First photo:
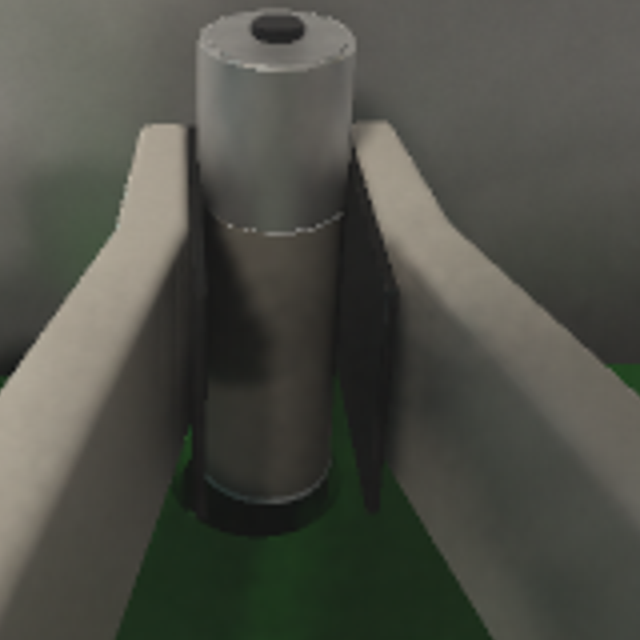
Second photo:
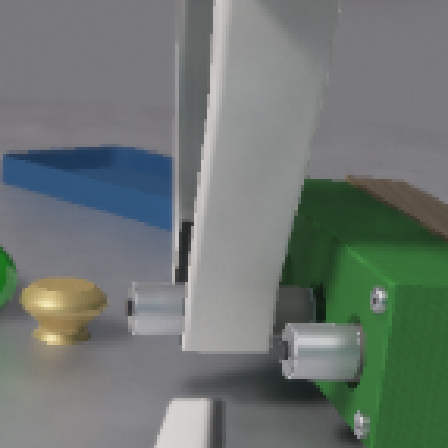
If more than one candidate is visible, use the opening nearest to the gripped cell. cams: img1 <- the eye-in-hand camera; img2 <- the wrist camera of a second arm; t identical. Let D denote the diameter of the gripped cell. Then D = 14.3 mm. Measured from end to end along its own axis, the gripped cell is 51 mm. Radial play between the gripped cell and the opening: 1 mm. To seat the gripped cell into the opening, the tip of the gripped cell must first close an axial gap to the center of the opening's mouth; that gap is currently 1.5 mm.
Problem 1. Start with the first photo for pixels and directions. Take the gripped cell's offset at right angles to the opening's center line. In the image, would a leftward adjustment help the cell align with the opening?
Yes
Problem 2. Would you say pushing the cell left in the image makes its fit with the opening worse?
No
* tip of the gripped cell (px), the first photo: (263, 460)
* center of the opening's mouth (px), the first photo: (254, 473)
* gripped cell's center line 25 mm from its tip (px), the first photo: (270, 268)
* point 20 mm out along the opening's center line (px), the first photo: (259, 324)
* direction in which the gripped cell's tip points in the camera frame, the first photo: [0.00, 0.89, 0.46]
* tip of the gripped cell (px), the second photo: (309, 313)
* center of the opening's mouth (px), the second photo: (315, 312)
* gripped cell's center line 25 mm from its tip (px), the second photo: (222, 310)
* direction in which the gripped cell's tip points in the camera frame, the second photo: [0.96, 0.00, 0.27]
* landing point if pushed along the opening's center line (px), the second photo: (314, 313)
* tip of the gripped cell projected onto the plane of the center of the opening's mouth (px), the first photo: (263, 470)
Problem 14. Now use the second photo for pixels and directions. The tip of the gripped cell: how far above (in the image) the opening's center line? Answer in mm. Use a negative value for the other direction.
-0.2
